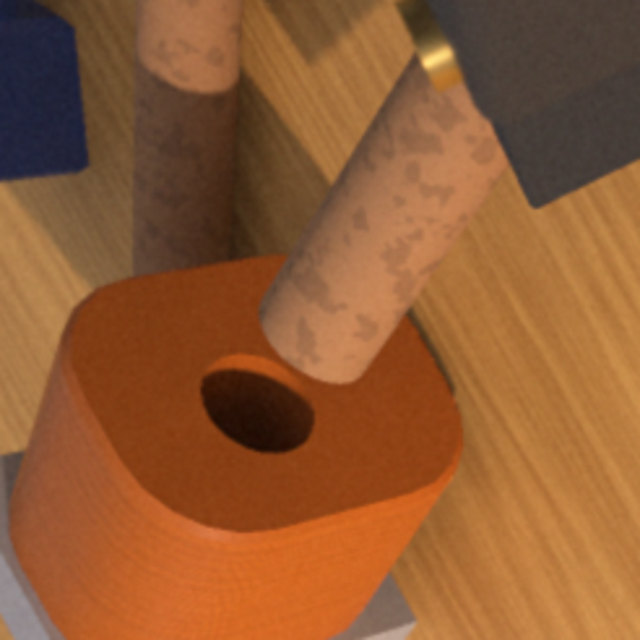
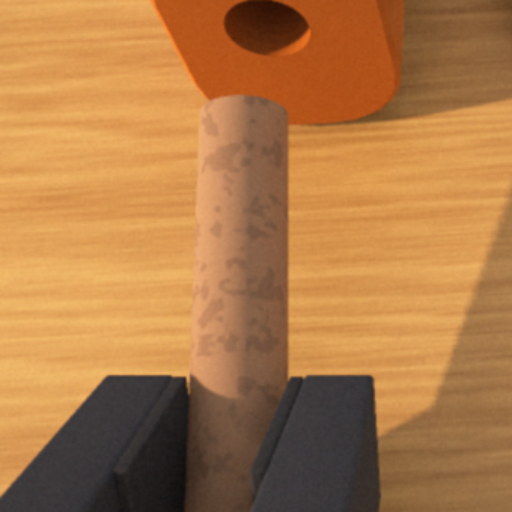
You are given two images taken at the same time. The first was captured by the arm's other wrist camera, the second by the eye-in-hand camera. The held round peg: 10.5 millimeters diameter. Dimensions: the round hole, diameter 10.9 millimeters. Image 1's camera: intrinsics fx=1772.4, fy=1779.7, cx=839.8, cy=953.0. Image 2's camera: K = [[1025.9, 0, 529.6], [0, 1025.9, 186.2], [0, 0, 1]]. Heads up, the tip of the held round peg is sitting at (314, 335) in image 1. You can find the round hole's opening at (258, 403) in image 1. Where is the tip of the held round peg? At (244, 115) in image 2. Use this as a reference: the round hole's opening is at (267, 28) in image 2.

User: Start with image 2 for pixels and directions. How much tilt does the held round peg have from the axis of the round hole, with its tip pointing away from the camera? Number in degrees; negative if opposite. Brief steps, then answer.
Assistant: If it were straight, the held round peg would be seen about 54° from end-on
It's seen about 63° from end-on
Its back end leans 63 - 54 = 9° farther from the camera, so its tip points closer to the camera
=> -9

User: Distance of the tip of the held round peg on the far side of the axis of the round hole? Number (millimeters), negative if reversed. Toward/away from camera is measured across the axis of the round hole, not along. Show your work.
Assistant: Image 2: tip at (244, 115), round hole at (267, 28)
Image 1: tip at (314, 335), round hole at (258, 403)
Let g be the gap along the axis, d the offset away from image 2's camera, and s the offset to the right in image 2
s ≈ -1.2 mm
In image 2 it looks 10.9 mm out along the axis: 0.75 g + 0.66 d = 10.9
In image 1 it looks 1.7 mm across the axis (right is positive): 0.88 d - 0.47 s = 1.7
Solving: g = 13.4 mm, d = 1.3 mm
=> 1.3

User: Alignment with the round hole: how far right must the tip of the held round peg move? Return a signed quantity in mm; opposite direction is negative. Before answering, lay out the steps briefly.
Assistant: Tip at (244, 115), round hole at (267, 28)
Gap along the axis ≈ 13.3 mm
Pushed straight in, it lands at (257, 33)
Its miss has a component of 9.5 px left
Scale that way ≈ 8.02 px/mm
Offset = 9.5 / 8.02 = 1.2 mm
=> 1.2

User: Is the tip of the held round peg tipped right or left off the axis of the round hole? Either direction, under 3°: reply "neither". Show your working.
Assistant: Tip at (244, 115)
30 mm back along its center line: (239, 355)
If it were straight, that would be at (210, 339)
The difference has a component of 32.0 px right
At about 9.5 px/mm, that's 32.0 / 9.5 = 3.4 mm
Its back end leans asin(3.4 / 30) = 7° that way, so its tip points left
=> left
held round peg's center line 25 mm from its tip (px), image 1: (445, 136)
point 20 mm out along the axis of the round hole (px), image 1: (319, 276)
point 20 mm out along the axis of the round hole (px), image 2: (248, 155)
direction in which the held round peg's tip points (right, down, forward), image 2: [-0.09, -0.92, 0.38]
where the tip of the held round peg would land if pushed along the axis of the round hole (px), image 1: (274, 416)
